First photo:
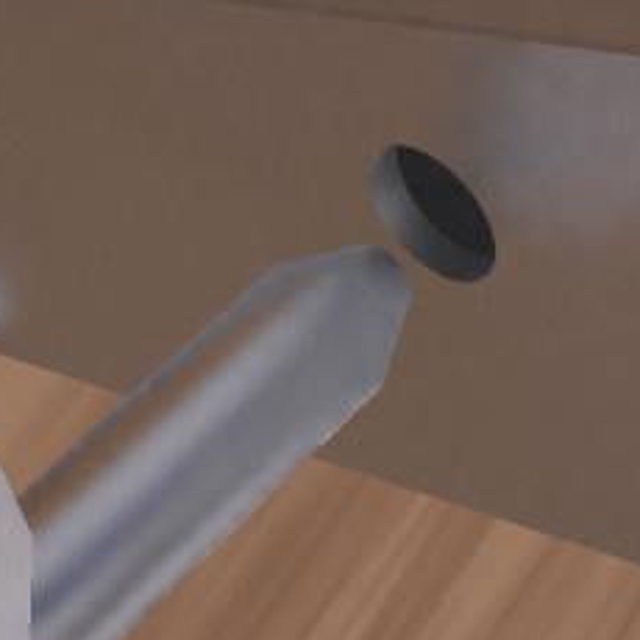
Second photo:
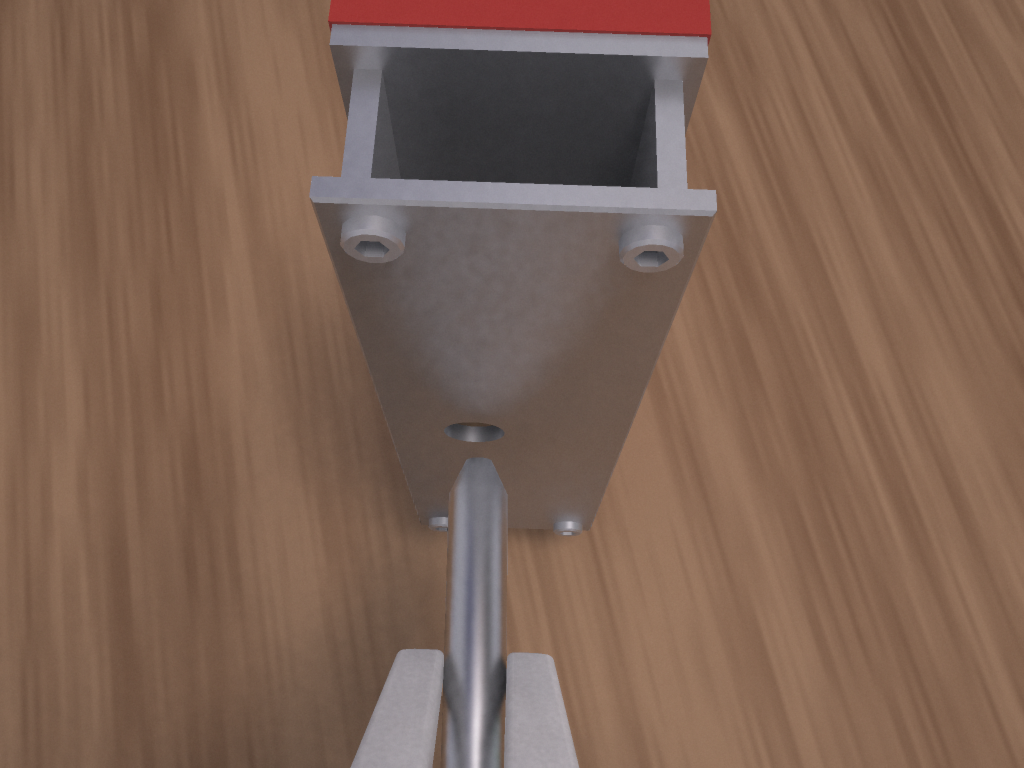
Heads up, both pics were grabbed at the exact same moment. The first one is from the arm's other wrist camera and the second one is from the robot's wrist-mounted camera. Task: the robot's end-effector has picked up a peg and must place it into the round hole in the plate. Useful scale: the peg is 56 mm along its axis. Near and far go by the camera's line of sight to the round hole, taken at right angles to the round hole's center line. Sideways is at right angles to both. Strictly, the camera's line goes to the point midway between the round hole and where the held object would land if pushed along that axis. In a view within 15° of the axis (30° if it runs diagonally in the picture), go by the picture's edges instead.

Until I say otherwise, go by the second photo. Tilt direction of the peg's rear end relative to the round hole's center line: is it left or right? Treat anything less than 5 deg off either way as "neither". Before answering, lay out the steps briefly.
Leading end at (478, 461)
30 mm back along its center line: (475, 655)
If it were straight, that would be at (469, 655)
The difference has a component of 5.8 px right
At about 6.76 px/mm, that's 5.8 / 6.76 = 0.9 mm
Its rear end leans asin(0.9 / 30) = 2° that way, so its leading end points left
So: neither
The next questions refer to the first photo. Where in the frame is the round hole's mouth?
(430, 214)
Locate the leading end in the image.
(384, 273)
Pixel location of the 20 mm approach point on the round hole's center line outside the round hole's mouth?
(203, 411)
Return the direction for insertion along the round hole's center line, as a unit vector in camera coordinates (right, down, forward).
[0.70, -0.48, 0.53]
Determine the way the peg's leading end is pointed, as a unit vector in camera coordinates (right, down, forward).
[0.69, -0.50, 0.53]
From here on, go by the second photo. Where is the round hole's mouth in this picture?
(474, 432)
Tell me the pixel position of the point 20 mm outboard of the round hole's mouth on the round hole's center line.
(468, 555)
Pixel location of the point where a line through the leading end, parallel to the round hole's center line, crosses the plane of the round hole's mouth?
(480, 432)
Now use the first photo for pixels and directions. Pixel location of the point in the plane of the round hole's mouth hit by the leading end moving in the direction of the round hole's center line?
(436, 227)
